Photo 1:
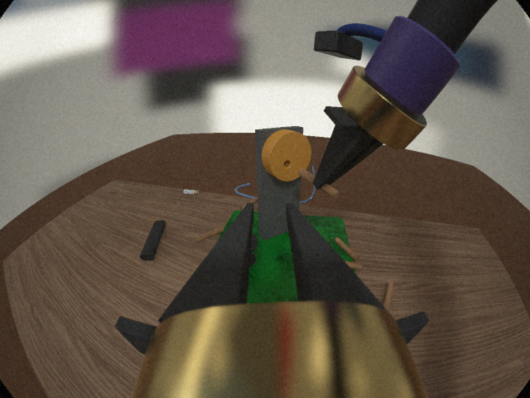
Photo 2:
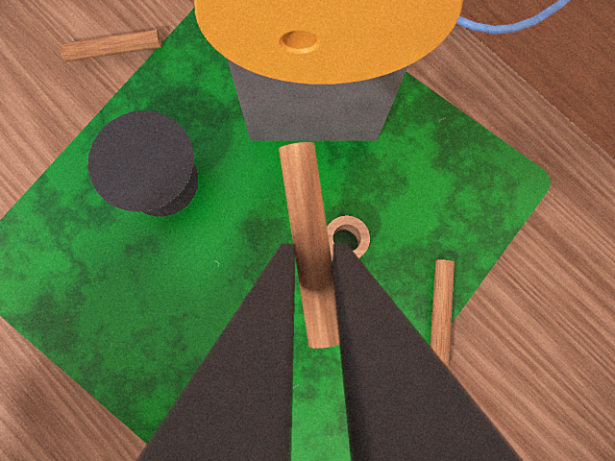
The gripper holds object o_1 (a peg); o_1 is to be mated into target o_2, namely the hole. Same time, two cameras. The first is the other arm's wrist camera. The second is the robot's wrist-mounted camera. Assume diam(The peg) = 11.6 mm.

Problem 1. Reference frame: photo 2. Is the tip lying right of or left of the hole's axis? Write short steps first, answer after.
Tip at (296, 146), hole at (299, 42)
Gap along the axis ≈ 36.8 mm
Pushed straight in, it lands at (296, 42)
Its miss has a component of 2.8 px left
Scale that way ≈ 2.96 px/mm
Offset = 2.8 / 2.96 = 0.9 mm
So: Left
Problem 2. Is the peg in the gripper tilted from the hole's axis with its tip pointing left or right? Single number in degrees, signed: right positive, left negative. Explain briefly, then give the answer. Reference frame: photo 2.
Tip at (296, 146)
50 mm back along its center line: (319, 297)
If it were straight, that would be at (296, 301)
The difference has a component of 23.8 px right
At about 3.15 px/mm, that's 23.8 / 3.15 = 7.6 mm
Its rear end leans asin(7.6 / 50) = 9° that way, so its tip points left
So: -9
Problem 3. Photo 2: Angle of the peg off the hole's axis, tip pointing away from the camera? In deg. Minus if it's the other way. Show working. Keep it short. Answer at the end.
If it were straight, the peg would be seen about 70° from end-on
It's seen about 80° from end-on
Its rear end leans 80 - 70 = 10° away from the camera, so its tip points towards the camera
So: -10
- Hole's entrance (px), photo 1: (287, 164)
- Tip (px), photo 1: (301, 171)
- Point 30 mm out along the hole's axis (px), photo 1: (298, 170)
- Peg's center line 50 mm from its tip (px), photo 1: (327, 189)
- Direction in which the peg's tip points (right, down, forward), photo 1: [-0.60, -0.52, 0.60]
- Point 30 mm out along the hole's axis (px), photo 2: (299, 126)
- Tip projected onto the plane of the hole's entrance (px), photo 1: (286, 164)
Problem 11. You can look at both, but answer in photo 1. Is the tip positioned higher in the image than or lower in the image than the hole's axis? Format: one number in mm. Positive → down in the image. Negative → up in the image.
0.5
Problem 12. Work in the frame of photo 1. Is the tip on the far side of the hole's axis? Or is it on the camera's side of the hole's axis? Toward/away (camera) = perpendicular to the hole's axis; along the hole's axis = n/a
Camera's side
